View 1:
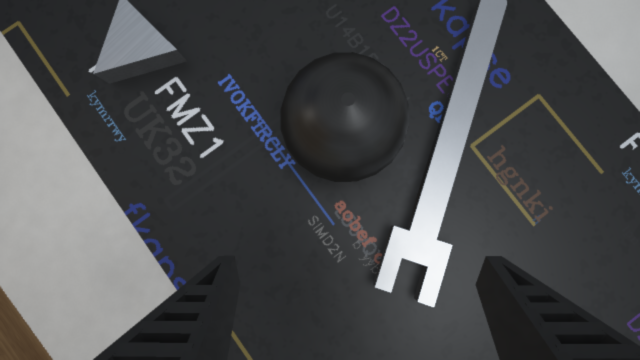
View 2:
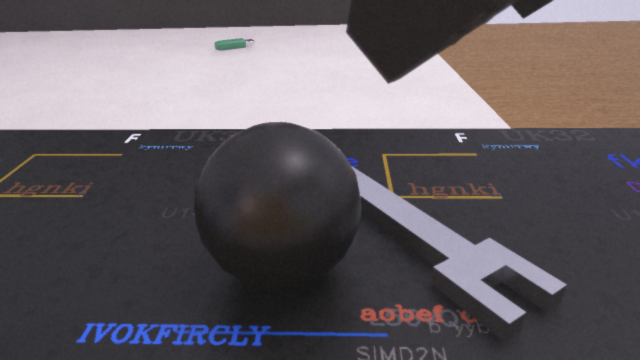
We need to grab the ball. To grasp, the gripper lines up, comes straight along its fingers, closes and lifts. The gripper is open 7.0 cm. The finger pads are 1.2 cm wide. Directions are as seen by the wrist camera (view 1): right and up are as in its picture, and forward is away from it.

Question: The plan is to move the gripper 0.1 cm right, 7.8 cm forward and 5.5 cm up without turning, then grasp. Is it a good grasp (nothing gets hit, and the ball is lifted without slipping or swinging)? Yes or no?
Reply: Yes

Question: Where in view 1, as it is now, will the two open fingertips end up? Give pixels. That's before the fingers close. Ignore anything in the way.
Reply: [275, 123] and [414, 122]

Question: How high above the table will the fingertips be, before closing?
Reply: 3.7 cm

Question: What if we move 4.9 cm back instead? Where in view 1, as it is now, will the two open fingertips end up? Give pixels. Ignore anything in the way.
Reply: [164, 351] and [625, 352]

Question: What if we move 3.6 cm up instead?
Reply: [237, 144] and [480, 144]

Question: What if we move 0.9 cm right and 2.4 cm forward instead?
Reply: [279, 253] and [476, 253]

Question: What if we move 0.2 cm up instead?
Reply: [237, 263] and [480, 263]
